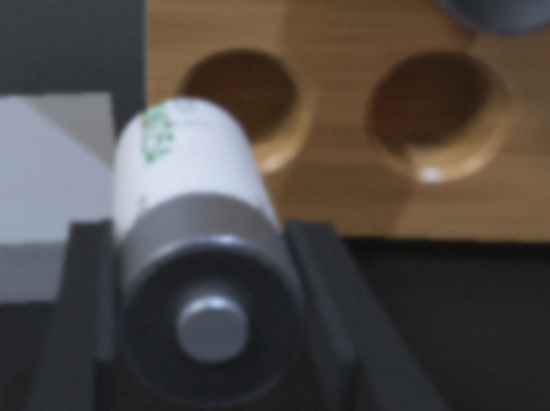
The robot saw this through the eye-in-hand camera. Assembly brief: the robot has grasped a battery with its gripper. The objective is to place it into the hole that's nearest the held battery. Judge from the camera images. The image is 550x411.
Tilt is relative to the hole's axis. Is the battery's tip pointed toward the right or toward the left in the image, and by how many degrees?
Toward the left, 5°

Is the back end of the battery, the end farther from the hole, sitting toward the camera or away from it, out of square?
Toward the camera

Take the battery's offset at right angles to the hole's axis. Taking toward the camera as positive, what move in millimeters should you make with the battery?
-1.8 mm

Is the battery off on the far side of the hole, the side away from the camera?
No

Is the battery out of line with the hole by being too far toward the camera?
Yes

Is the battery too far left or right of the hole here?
left
